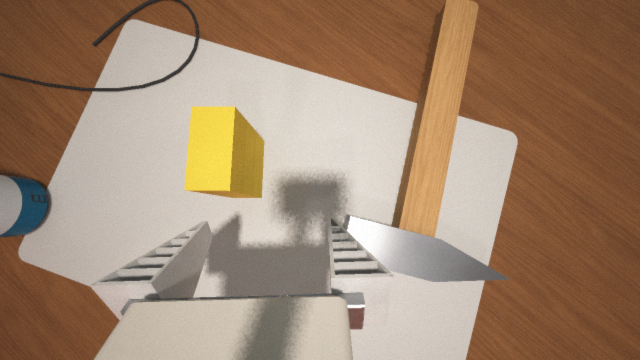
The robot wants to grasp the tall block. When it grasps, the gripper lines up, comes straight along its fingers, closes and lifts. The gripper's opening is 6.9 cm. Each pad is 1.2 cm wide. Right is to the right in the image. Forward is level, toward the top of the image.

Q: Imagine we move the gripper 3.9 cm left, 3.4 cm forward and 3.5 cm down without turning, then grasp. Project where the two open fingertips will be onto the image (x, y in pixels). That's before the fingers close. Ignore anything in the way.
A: (182, 179) and (274, 176)

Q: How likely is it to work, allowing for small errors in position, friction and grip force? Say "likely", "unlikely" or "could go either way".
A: likely
